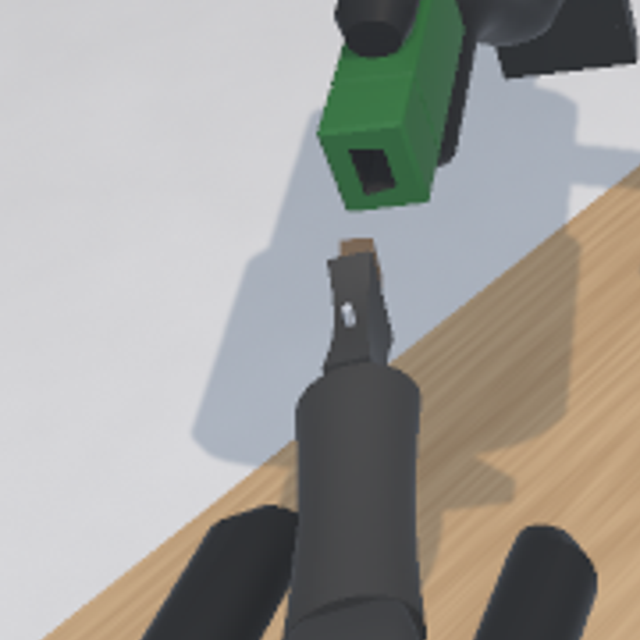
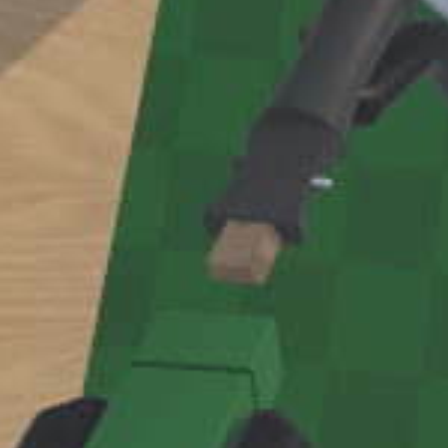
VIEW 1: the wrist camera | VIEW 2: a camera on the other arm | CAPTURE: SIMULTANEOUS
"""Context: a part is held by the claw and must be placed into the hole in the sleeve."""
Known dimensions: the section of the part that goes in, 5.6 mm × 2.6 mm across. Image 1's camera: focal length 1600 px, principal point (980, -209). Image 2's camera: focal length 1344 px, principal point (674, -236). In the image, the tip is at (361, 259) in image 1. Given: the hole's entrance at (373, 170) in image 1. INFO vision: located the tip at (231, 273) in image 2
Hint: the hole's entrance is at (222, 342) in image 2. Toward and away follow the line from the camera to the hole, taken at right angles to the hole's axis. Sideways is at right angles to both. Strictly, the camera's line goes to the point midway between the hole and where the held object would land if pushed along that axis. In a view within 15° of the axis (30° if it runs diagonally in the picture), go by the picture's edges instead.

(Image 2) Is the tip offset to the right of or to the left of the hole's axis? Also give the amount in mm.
Left, 2.0 mm
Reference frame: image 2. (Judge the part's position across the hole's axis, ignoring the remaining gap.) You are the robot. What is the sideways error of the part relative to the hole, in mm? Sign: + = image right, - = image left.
-2.0 mm
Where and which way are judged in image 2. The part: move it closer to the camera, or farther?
Closer
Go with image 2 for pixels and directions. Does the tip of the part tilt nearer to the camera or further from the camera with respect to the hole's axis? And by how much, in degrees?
Further, 12°
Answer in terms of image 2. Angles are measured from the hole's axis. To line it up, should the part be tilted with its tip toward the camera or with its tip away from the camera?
Tilt it 12° with its tip toward the camera.
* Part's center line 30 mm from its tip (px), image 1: (355, 557)
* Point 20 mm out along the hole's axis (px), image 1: (326, 360)
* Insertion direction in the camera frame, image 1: [-0.13, -0.55, 0.83]
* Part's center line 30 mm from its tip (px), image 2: (344, 44)
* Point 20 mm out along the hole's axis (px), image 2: (295, 189)
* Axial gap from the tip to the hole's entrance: 8.2 mm
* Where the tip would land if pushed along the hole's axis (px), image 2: (198, 341)
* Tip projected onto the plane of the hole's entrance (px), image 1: (379, 187)
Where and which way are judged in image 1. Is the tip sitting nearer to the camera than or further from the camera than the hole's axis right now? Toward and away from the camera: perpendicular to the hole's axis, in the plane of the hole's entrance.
Further
